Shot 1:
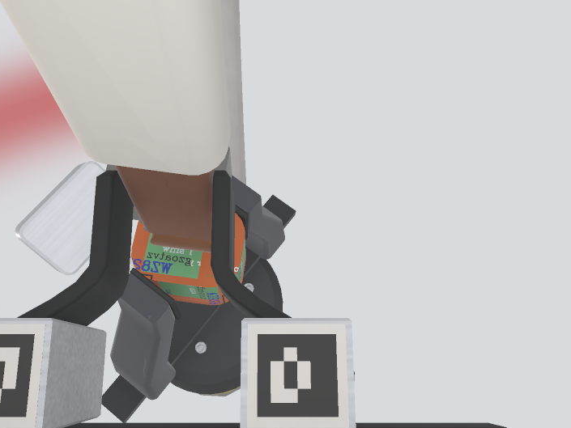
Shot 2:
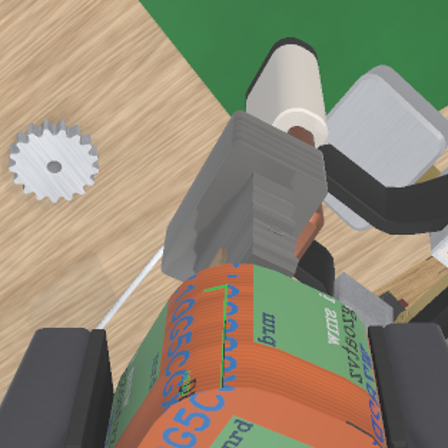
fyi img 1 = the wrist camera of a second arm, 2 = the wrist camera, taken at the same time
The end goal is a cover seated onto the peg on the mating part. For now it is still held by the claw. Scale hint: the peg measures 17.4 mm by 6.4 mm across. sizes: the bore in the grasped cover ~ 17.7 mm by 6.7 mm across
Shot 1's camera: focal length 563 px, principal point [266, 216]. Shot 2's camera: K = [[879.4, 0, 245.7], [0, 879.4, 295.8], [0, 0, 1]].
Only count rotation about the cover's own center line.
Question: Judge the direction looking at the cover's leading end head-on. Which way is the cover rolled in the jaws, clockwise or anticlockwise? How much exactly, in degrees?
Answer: 30° anticlockwise
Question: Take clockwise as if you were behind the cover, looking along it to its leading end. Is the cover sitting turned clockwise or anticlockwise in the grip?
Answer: Clockwise
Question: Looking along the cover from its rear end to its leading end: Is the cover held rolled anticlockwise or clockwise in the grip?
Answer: Clockwise
